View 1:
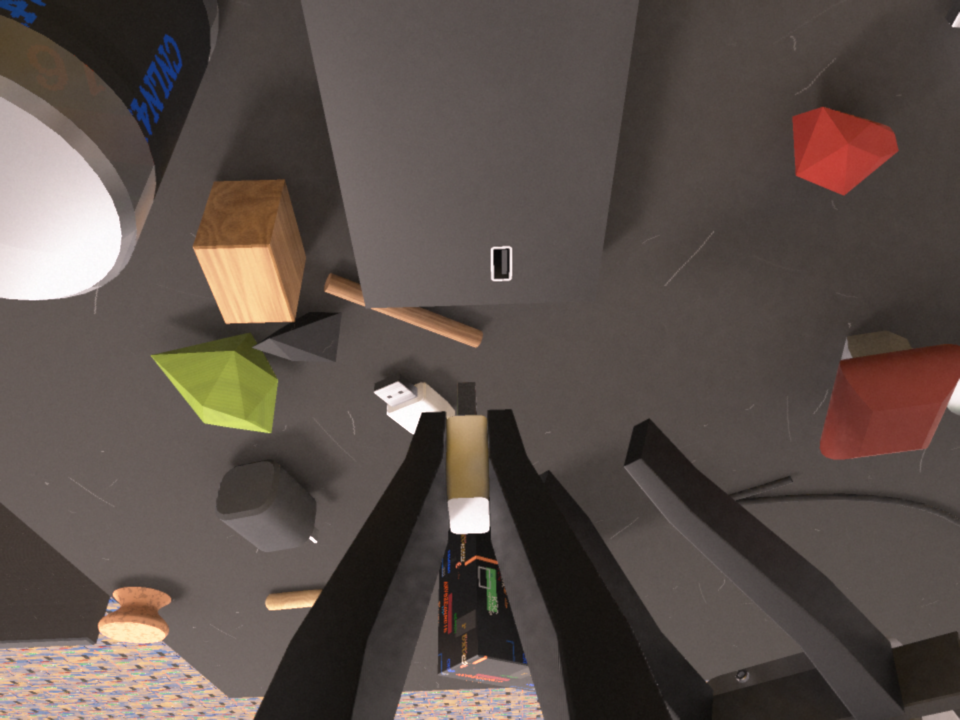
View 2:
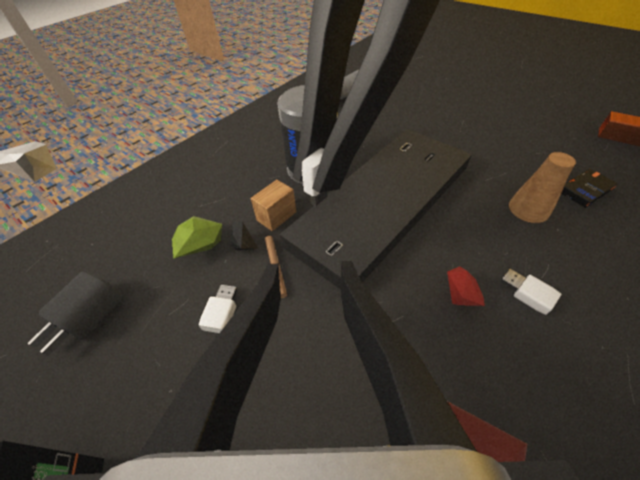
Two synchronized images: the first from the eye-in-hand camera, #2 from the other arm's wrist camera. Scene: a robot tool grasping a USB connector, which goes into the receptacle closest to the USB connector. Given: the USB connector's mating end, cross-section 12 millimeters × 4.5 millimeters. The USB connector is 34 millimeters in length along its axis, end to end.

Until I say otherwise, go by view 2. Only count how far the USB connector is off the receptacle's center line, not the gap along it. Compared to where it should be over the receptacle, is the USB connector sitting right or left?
left

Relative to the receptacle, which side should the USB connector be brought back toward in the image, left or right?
Right

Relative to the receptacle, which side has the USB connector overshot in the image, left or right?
Left

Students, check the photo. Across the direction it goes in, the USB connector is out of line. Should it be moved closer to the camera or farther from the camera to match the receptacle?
Closer

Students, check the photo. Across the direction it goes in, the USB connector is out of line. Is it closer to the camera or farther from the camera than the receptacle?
Farther
